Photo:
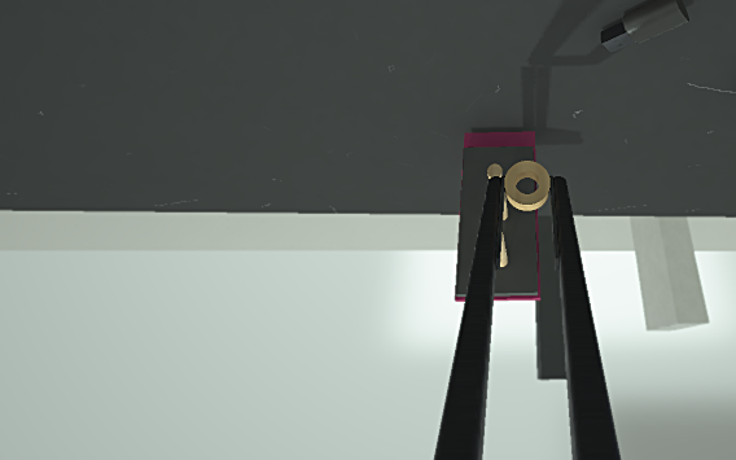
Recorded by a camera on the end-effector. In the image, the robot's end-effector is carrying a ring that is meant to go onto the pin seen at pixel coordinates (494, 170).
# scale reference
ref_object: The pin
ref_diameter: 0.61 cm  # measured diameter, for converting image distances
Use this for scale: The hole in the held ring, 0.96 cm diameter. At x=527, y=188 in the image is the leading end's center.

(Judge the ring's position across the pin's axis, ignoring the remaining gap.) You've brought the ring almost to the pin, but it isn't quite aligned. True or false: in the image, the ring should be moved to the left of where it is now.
True

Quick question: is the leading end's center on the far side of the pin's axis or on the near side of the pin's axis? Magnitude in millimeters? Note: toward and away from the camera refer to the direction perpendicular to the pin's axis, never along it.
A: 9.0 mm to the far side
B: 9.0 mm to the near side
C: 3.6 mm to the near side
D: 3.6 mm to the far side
B
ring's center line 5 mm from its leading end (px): x=527, y=184
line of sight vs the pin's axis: 22°
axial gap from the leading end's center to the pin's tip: 0.2 mm
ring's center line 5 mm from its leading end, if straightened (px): x=527, y=184
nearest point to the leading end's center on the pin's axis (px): x=494, y=170
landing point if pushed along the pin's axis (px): x=527, y=189
